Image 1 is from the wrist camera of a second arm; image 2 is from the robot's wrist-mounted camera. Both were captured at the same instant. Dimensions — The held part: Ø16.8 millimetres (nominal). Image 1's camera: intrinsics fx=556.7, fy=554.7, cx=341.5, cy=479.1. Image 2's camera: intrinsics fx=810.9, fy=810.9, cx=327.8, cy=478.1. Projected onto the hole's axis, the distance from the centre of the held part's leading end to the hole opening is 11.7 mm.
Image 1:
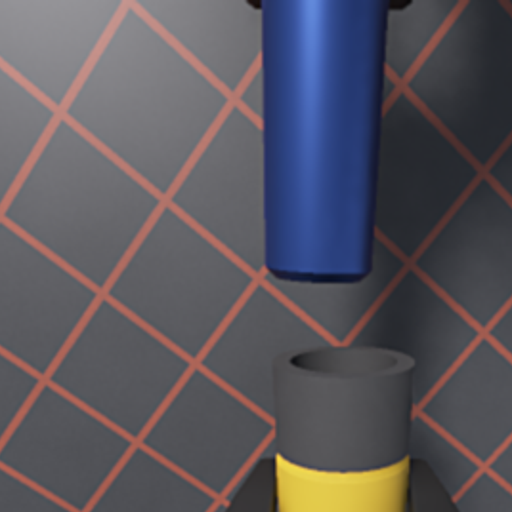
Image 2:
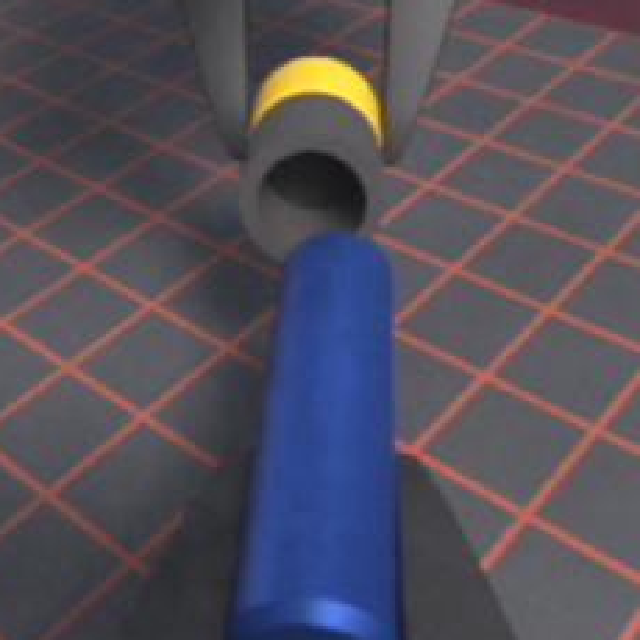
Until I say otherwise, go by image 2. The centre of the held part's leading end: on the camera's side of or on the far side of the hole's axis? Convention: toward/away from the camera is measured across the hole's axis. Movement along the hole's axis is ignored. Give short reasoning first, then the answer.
Image 2: tip at (337,276), hole at (311,204)
Image 1: tip at (318,279), hole at (343,360)
Let g be the gap along the axis, d the offset away from image 2's camera, and s the offset to the right in image 2
s ≈ 4.1 mm
In image 2 it looks 10.0 mm out along the axis: 0.48 g + 0.88 d - 0.03 s = 10.0
In image 1 it looks 12.6 mm out along the axis: 0.98 g + 0.22 d = 12.6
Solving: g = 11.7 mm, d = 5.1 mm
Answer: Far side
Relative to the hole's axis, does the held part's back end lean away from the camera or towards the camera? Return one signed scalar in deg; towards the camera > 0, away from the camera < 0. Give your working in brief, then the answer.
If it were straight, the held part would be seen about 33° from end-on
It's seen about 33° from end-on
Its back end leans 33 - 33 = 0°
Answer: 0
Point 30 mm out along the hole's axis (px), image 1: (345,140)
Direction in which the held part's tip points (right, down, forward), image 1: [-0.04, 0.91, 0.42]
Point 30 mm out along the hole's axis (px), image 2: (306,321)
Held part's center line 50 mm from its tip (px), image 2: (317,538)
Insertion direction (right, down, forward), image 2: [0.01, -0.73, 0.68]
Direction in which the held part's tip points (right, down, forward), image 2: [0.05, -0.73, 0.68]
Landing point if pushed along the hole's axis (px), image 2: (337,234)
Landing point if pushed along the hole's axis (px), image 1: (319,353)
